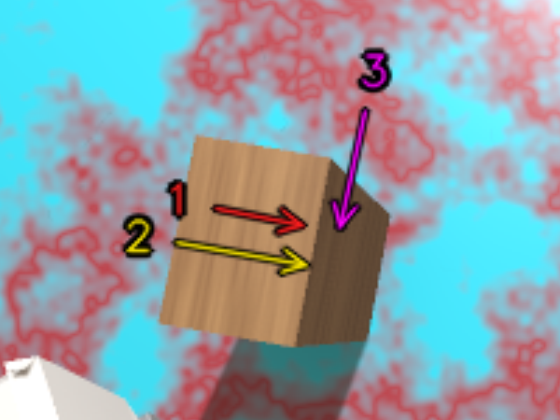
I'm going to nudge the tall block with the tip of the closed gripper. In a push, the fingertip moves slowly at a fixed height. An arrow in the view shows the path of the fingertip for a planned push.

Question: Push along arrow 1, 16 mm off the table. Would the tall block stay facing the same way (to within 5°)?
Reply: No.
